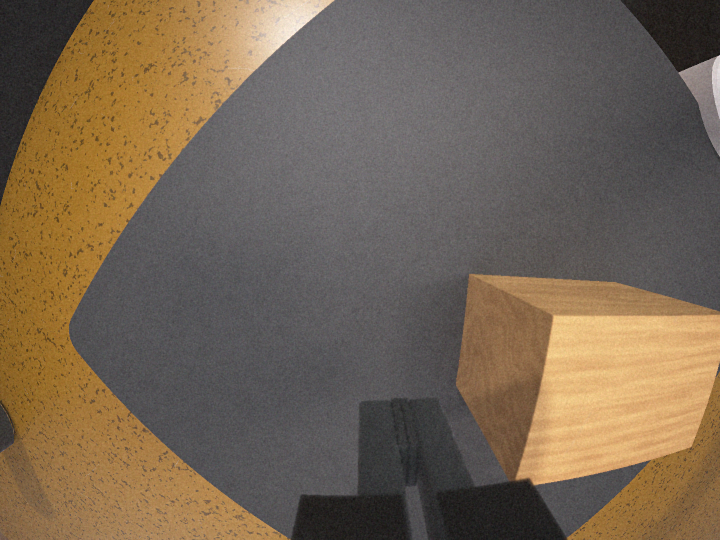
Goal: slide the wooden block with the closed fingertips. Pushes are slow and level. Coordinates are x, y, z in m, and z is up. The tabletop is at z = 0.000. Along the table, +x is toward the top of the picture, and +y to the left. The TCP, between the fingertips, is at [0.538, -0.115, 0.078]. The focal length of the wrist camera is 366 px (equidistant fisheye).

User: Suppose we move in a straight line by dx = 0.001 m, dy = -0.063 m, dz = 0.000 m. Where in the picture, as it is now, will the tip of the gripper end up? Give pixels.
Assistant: [575, 398]

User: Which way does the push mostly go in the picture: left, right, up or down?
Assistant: right

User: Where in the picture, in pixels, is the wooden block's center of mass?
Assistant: [584, 359]

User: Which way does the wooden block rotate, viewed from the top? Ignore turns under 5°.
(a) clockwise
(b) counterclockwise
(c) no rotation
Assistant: c

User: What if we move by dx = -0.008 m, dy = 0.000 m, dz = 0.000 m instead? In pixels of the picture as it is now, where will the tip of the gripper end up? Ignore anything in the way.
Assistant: [397, 437]

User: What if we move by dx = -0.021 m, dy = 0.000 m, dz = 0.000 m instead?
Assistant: [396, 468]
